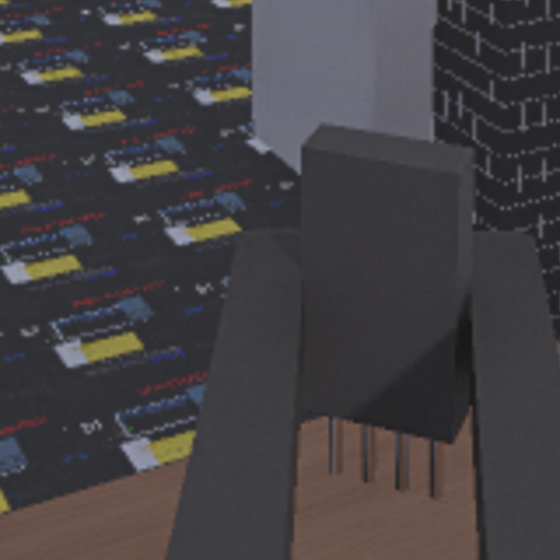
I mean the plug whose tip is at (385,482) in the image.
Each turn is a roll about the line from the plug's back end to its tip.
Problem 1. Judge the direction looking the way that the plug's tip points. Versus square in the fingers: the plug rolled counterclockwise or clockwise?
Clockwise

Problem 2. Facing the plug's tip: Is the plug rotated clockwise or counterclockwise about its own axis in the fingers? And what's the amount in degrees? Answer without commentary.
Counterclockwise, 19°

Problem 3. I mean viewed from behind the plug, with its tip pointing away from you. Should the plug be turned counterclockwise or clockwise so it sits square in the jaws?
Counterclockwise

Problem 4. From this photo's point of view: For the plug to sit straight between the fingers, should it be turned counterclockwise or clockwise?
Counterclockwise
